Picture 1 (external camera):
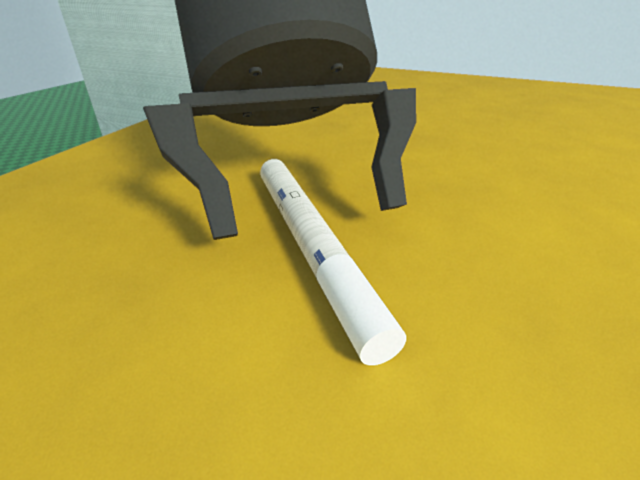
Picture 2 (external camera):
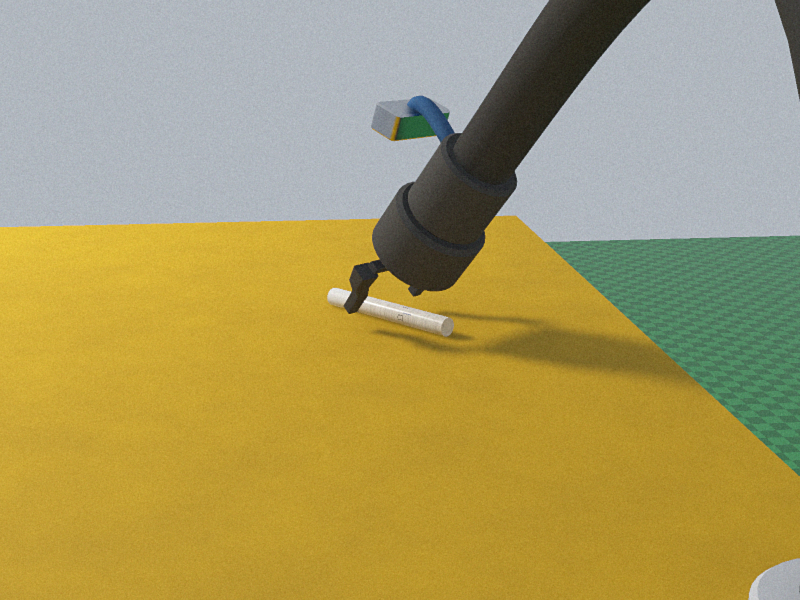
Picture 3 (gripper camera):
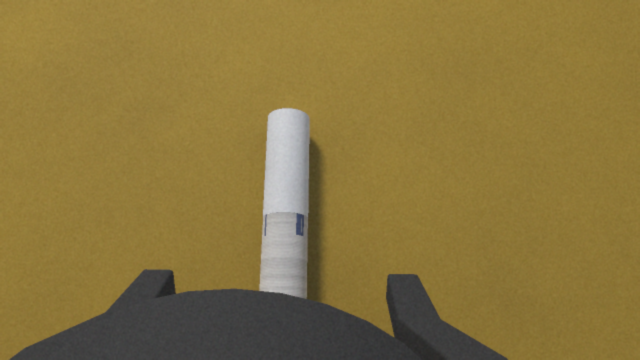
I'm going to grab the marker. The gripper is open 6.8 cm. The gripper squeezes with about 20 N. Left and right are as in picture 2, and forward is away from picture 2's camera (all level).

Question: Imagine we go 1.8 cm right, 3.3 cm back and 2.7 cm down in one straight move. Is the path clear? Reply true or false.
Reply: false
